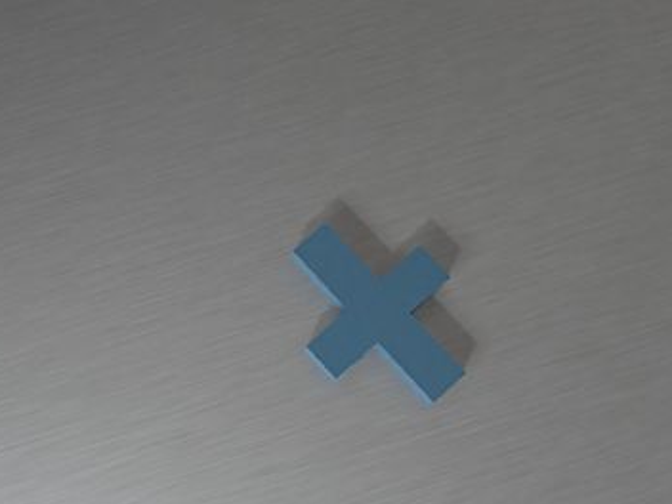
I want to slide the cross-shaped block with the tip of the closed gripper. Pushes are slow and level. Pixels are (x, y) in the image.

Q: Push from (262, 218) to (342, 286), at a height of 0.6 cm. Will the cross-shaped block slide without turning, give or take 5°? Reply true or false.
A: true
